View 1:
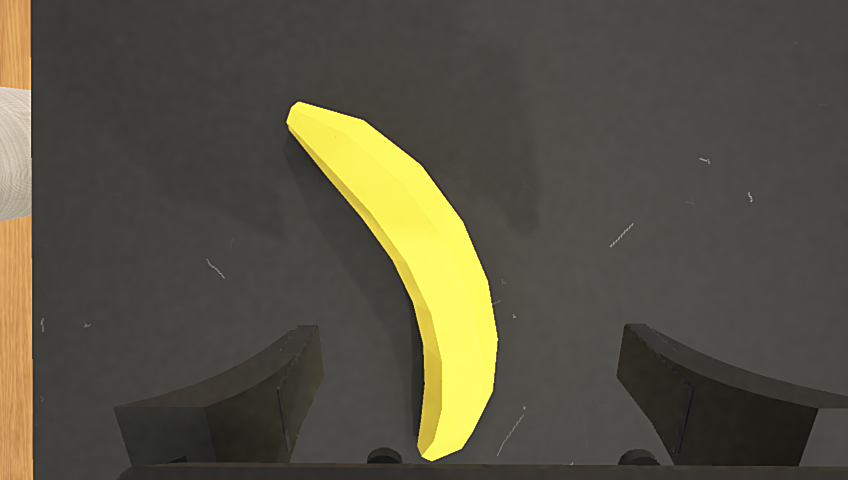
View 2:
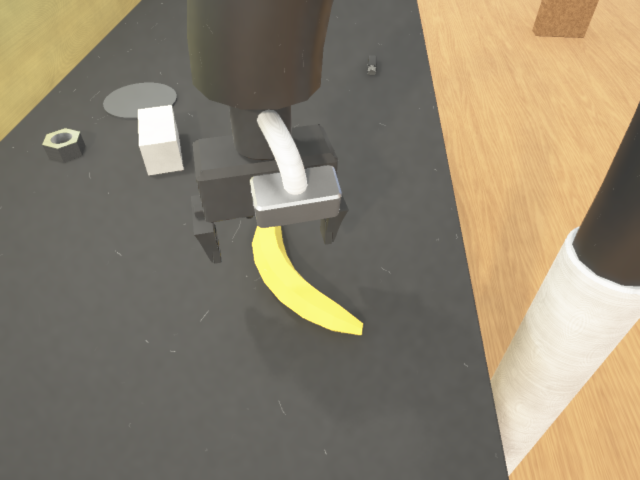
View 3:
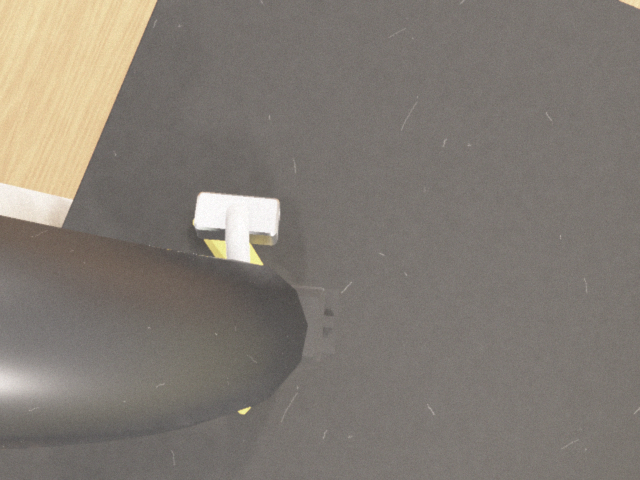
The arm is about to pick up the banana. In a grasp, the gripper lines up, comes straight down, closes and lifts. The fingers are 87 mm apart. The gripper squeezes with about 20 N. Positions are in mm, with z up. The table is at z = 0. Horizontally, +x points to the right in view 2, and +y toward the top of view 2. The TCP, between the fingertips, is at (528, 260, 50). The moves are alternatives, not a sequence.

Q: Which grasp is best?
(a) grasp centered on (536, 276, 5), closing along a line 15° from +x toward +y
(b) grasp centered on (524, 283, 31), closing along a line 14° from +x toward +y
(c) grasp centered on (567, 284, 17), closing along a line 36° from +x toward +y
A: (a)

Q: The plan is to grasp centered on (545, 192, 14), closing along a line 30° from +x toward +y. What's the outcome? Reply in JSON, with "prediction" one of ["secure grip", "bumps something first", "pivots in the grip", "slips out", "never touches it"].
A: {"prediction": "bumps something first"}

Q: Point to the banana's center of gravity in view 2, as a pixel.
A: (288, 272)

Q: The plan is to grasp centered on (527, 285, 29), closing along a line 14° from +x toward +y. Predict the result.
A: The fingers miss it, and close on air.

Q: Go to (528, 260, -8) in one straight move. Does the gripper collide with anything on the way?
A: Yes.

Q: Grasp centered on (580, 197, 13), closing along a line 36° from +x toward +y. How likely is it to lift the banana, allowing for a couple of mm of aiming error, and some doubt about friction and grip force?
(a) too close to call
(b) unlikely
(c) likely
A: b

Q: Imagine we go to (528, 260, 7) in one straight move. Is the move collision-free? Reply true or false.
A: true

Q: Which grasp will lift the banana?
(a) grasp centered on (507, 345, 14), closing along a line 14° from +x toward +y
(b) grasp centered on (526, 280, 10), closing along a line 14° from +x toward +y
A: (b)

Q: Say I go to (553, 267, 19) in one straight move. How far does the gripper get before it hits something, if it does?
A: All the way
